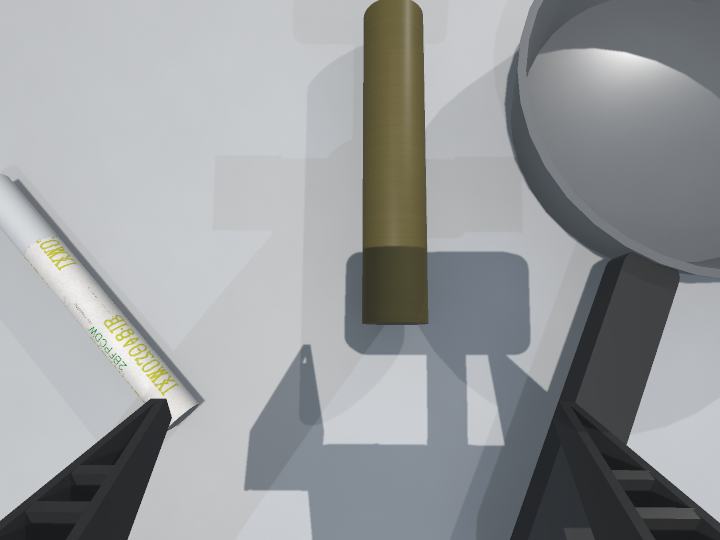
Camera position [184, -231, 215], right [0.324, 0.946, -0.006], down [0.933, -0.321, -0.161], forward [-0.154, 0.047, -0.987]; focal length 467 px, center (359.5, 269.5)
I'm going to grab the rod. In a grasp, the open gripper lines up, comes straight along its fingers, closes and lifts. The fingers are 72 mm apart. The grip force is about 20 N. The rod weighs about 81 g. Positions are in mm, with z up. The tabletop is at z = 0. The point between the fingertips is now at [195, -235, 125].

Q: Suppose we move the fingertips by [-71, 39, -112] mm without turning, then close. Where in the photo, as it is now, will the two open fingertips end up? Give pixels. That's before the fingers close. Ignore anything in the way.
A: [313, 191] and [473, 192]

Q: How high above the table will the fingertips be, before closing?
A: 13 mm

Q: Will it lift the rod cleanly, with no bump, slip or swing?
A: Yes

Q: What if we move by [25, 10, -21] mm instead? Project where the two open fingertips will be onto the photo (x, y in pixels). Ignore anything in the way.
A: [280, 492] and [605, 495]

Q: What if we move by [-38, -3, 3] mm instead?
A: [97, 223] and [470, 225]
